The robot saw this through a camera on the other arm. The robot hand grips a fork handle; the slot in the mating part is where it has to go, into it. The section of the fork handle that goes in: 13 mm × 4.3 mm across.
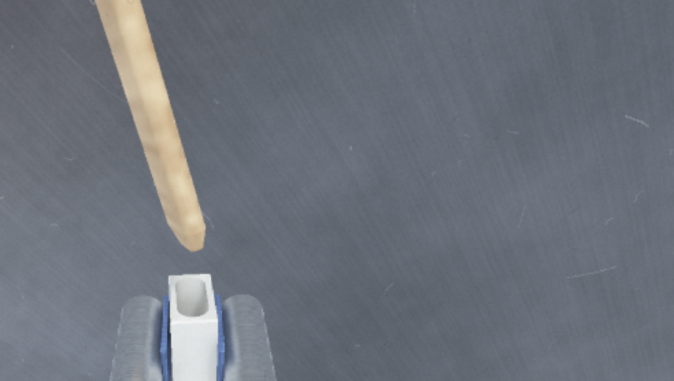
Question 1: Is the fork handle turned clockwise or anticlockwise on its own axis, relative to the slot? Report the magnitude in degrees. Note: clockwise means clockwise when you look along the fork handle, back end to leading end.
anticlockwise, 18°
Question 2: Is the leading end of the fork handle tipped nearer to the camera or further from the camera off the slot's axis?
nearer
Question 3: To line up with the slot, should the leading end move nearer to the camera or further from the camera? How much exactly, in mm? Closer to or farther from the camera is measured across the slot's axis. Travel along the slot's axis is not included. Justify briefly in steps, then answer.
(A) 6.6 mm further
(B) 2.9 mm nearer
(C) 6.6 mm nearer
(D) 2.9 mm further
Leading end at [191, 244], slot at [191, 296]
Gap along the axis ≈ 16.2 mm
Pushed straight in, it lands at [192, 313]
Its miss has a component of 17.6 px nearer to the camera
Scale that way ≈ 2.68 px/mm
Offset = 17.6 / 2.68 = 6.6 mm
=> A
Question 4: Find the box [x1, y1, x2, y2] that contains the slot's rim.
[175, 277, 208, 317]
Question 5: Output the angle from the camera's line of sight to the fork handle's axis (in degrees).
70°
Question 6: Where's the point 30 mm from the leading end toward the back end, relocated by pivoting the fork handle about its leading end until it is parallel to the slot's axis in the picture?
[189, 68]
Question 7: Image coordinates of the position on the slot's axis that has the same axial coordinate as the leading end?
[190, 229]
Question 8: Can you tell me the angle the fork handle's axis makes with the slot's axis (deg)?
17°
